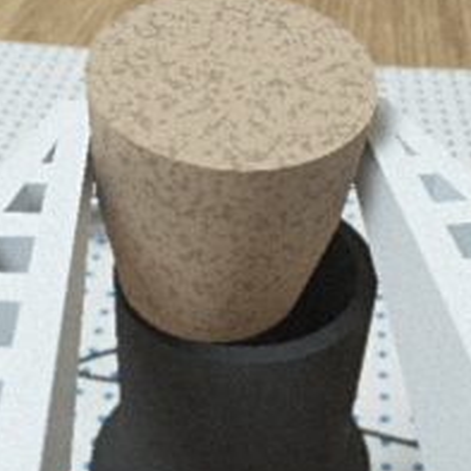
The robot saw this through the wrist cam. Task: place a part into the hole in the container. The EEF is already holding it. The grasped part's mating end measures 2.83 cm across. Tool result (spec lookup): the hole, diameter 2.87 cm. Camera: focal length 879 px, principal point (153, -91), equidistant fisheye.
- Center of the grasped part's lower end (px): (210, 269)
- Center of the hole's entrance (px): (246, 266)
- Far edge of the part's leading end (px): (215, 205)
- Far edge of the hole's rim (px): (248, 200)
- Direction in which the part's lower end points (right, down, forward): [-0.03, 0.89, 0.45]
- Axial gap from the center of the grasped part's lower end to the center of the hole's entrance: 1.8 mm
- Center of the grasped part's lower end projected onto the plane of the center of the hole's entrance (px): (210, 279)

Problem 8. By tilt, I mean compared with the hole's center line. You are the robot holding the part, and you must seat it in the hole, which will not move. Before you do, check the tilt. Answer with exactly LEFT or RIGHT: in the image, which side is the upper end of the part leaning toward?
RIGHT

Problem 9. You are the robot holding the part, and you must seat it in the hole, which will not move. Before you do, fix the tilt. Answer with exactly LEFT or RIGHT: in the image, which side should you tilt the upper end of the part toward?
LEFT

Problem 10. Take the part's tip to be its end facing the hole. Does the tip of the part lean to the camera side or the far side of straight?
It leans to the far side, by 8°.

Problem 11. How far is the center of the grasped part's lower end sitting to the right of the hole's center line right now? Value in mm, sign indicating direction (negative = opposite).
-4.4

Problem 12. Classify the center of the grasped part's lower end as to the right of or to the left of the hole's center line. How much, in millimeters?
4.4 mm left

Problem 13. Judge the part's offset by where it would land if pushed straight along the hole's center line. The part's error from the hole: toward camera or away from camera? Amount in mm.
Toward camera, 2.7 mm.

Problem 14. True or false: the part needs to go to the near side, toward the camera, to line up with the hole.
False
